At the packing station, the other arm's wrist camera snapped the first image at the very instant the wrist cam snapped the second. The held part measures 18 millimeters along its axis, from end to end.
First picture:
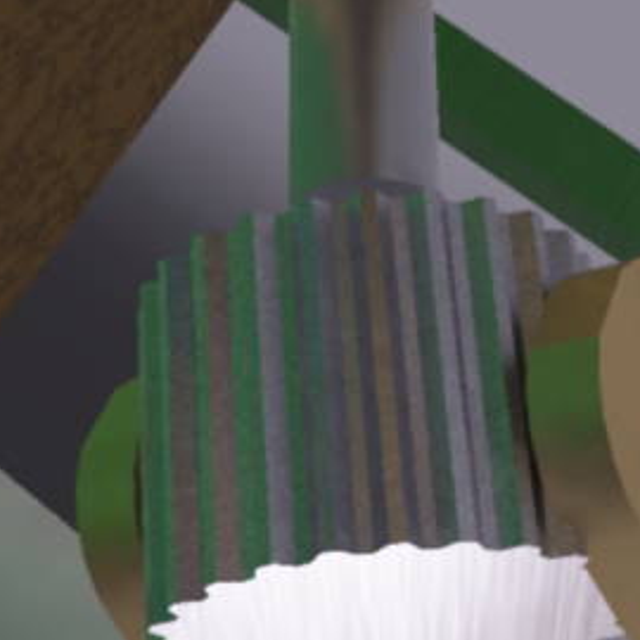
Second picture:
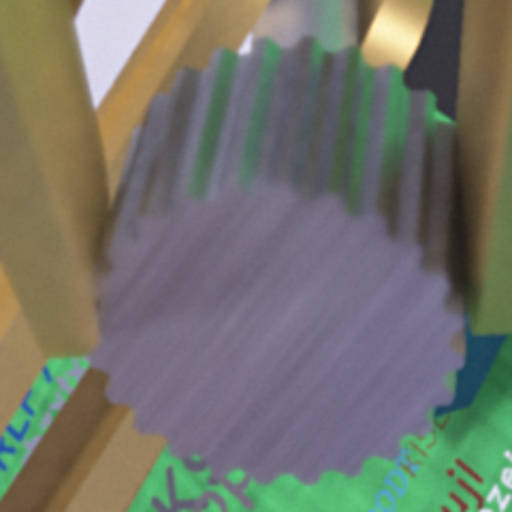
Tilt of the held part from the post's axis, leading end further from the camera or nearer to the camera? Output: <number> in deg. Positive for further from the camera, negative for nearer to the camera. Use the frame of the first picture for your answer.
2
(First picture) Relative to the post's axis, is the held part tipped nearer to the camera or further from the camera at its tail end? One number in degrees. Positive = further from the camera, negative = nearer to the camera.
-2
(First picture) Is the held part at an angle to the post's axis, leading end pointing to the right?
No
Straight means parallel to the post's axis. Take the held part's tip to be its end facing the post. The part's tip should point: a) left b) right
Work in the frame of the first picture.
b
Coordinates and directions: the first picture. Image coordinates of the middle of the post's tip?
(365, 211)
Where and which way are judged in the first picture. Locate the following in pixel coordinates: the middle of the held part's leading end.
(366, 297)
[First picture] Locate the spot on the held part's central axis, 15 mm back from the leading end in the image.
(389, 573)
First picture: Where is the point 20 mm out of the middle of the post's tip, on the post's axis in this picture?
(374, 578)
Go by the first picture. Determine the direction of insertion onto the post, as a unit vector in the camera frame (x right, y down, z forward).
[-0.02, -0.84, 0.54]
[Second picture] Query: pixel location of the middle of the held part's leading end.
(299, 185)
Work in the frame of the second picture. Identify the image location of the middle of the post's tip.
(299, 147)
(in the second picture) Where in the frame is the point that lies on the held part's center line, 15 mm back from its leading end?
(277, 315)
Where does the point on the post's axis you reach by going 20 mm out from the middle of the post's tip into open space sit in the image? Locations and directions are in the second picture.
(292, 314)
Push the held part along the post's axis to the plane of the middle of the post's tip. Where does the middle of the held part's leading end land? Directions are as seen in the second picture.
(300, 147)
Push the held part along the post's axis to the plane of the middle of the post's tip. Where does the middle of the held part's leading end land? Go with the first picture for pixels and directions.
(364, 211)
